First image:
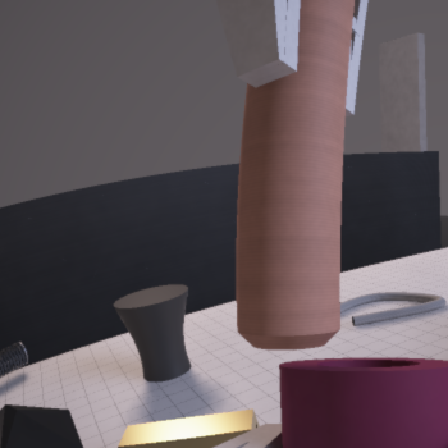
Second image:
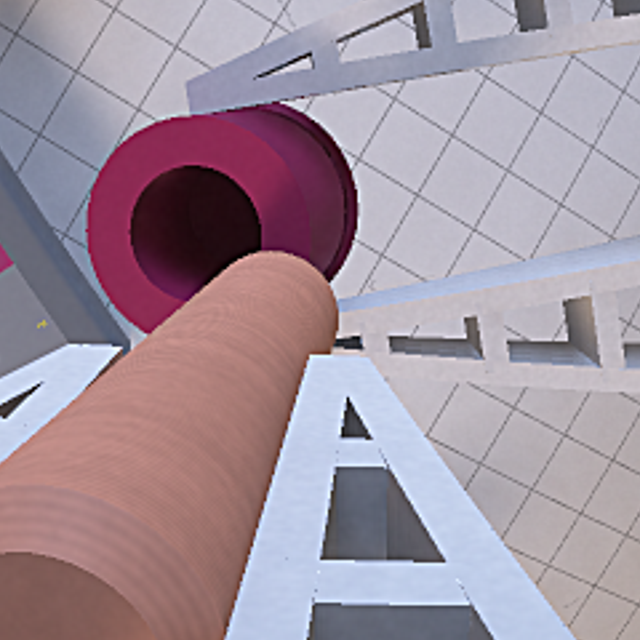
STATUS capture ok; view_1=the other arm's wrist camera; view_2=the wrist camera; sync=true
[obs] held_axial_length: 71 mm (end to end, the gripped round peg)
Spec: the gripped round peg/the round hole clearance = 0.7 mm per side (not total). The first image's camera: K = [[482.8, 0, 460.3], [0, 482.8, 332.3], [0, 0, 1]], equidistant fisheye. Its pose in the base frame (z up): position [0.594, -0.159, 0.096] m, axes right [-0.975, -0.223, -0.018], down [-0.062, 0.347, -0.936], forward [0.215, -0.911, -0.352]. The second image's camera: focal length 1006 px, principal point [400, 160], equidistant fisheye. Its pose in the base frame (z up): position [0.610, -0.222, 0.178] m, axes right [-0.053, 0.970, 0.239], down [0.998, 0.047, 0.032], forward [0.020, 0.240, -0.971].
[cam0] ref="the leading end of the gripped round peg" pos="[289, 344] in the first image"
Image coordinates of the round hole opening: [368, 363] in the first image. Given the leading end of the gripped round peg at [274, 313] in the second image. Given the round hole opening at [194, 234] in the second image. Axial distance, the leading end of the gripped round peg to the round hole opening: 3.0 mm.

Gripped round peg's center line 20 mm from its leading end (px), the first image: [289, 193]
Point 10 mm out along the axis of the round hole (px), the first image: [368, 294]
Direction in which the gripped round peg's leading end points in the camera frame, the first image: [-0.01, 0.99, 0.11]
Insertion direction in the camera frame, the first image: [0.00, 1.00, 0.01]
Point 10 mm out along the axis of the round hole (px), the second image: [164, 249]
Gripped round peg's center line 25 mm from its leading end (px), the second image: [235, 373]
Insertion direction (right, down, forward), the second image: [0.10, -0.07, 0.99]
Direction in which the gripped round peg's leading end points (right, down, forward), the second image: [0.01, -0.04, 1.00]
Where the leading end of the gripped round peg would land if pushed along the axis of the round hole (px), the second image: [280, 307]
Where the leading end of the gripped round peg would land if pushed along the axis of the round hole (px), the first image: [289, 366]

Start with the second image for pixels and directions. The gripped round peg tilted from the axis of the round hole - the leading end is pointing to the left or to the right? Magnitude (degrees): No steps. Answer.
Left, 5.7°

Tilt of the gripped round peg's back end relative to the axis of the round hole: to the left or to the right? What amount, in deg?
Right, 5.7°

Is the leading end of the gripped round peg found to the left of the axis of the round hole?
No

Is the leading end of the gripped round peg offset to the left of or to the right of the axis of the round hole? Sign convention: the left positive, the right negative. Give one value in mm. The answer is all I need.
-9.6

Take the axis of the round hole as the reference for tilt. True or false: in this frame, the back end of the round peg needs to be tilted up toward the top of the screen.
False

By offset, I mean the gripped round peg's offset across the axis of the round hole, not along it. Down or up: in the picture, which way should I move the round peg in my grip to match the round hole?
up

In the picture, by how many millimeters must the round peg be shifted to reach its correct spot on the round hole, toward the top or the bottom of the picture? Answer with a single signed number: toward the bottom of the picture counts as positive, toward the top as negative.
-7.8 mm
